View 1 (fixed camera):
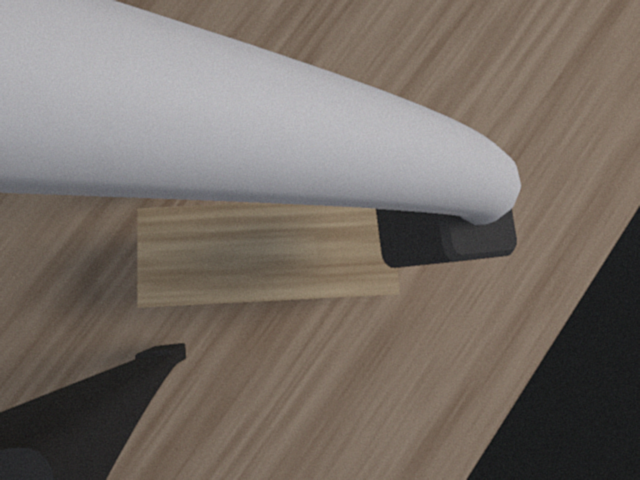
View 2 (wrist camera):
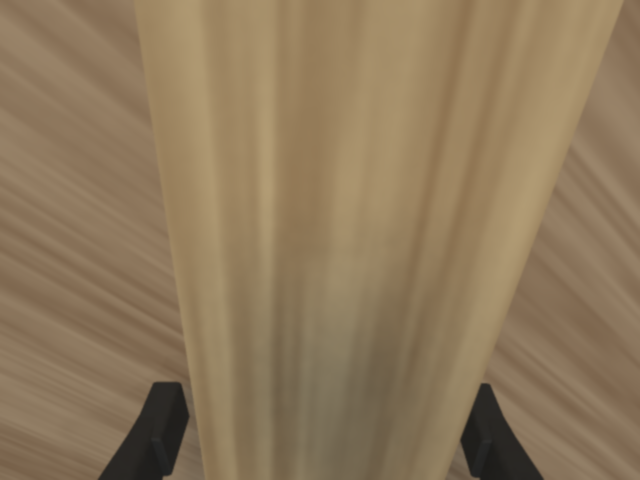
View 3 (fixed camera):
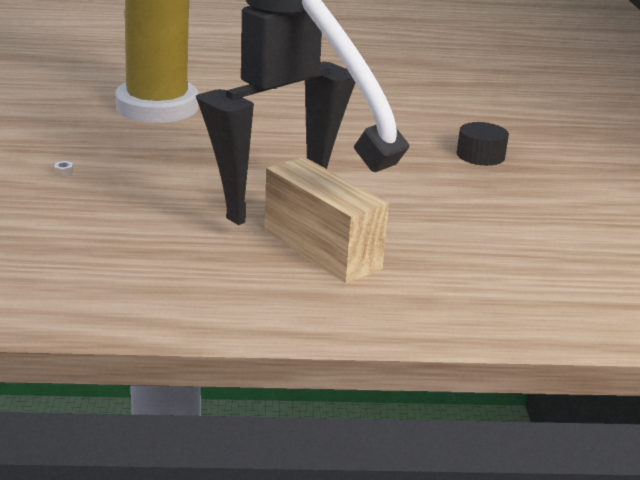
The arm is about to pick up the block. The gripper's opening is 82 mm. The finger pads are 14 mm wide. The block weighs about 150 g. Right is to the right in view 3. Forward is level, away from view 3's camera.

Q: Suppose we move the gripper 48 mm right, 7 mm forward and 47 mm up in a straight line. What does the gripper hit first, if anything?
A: The block
